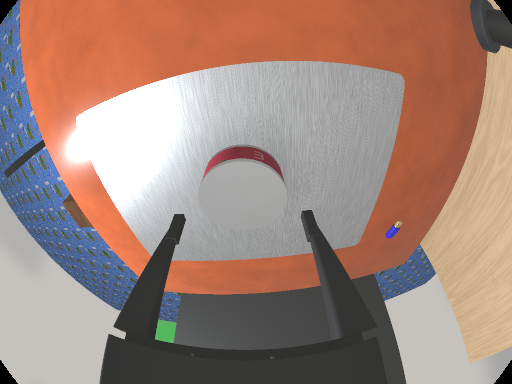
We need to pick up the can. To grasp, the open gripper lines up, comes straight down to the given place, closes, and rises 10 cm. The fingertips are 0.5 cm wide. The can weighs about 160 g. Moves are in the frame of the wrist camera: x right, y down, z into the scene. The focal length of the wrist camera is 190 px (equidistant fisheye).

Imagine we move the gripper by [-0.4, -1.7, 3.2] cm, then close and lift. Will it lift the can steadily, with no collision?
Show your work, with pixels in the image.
Open fingertips: [192, 196] and [289, 193]
Their height above the table: 2.6 cm
Way in: clear.
The fingers overlap it by 0.9 cm from their tips.
Width at the pads: 8.4 cm
Once gripped, the pads press on it head-on.
Weight: about 160 g
Center of mass: [242, 189], 0.0 cm horizontally from the middle of where it's gripped
The pads can hold that.
Answer: Yes

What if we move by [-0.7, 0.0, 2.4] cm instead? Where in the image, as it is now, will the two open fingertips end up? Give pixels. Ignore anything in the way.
[187, 213] and [288, 211]

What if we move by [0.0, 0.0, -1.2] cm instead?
[179, 218] and [304, 215]
